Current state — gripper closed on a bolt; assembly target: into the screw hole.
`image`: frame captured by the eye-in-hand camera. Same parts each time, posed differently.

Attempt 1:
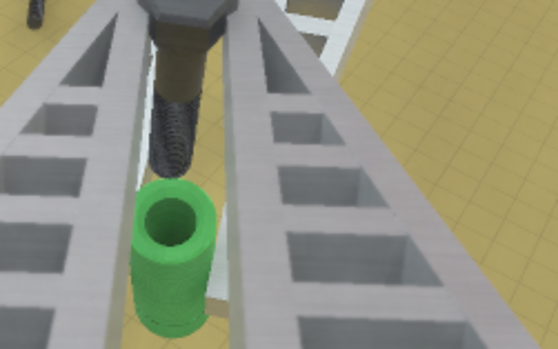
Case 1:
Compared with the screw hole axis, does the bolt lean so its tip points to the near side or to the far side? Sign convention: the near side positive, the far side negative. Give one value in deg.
0
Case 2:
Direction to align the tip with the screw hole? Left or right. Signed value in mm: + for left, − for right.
0
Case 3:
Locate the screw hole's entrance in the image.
(170, 218)

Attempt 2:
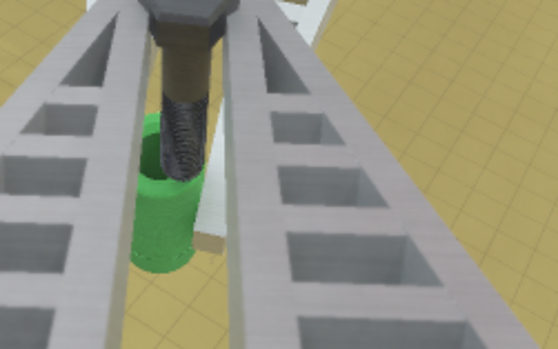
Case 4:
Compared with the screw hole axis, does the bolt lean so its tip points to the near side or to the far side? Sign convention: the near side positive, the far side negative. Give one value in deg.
3
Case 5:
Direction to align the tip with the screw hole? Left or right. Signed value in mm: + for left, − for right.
3
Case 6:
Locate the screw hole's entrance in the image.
(159, 152)

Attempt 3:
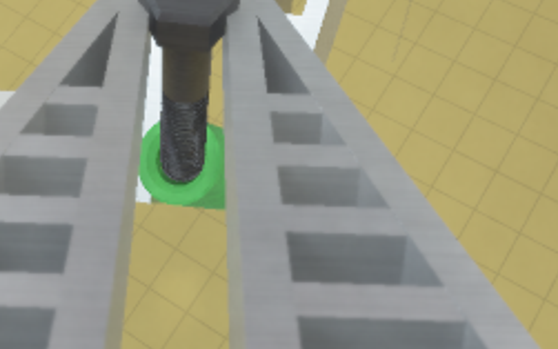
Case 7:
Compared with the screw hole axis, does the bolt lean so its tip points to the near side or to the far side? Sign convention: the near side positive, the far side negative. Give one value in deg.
-15
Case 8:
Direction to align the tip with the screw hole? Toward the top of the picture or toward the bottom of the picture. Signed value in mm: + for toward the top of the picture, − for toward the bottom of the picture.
0
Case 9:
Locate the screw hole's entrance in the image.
(176, 159)

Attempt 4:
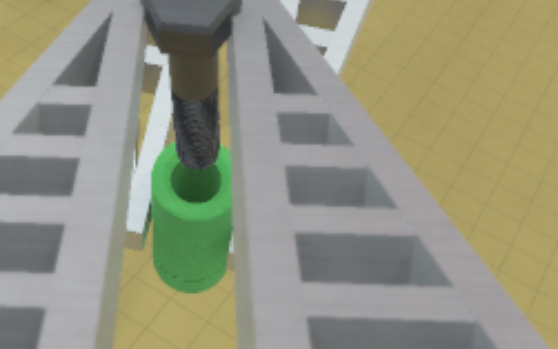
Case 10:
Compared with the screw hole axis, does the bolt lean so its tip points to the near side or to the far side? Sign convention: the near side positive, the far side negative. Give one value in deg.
-2
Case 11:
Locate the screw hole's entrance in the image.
(196, 176)

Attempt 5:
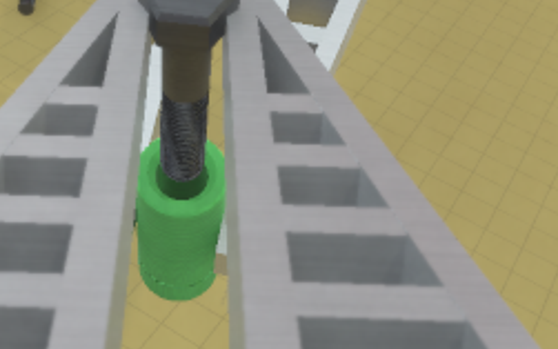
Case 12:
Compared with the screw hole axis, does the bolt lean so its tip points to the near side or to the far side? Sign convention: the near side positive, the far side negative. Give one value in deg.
0
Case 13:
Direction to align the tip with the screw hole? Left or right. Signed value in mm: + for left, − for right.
0
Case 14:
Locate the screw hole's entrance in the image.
(182, 172)

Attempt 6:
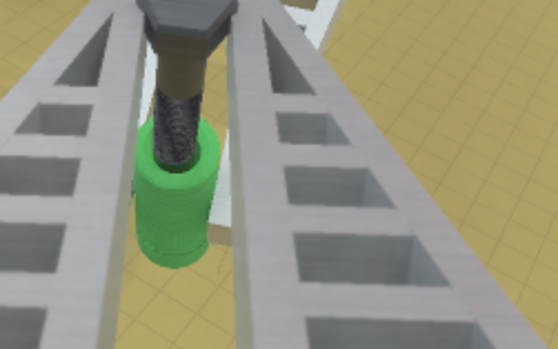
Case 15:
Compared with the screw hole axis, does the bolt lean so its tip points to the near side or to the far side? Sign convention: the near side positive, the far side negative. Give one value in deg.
-4
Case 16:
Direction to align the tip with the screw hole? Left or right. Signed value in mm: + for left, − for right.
0
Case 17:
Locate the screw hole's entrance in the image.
(176, 147)

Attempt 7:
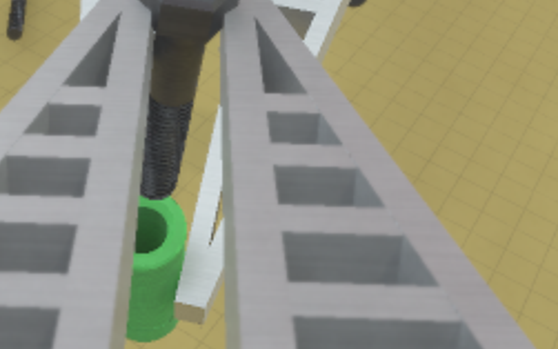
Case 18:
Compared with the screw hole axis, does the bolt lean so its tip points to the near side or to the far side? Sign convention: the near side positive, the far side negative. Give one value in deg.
7
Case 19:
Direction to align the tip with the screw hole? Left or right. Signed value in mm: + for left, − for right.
2
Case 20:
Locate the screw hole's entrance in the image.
(142, 226)

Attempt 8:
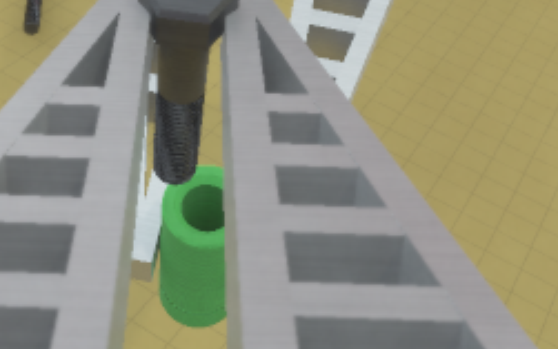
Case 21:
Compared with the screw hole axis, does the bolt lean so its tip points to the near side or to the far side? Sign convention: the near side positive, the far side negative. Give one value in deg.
1
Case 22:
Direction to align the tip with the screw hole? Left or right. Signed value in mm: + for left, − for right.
-5
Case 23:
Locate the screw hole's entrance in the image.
(207, 204)
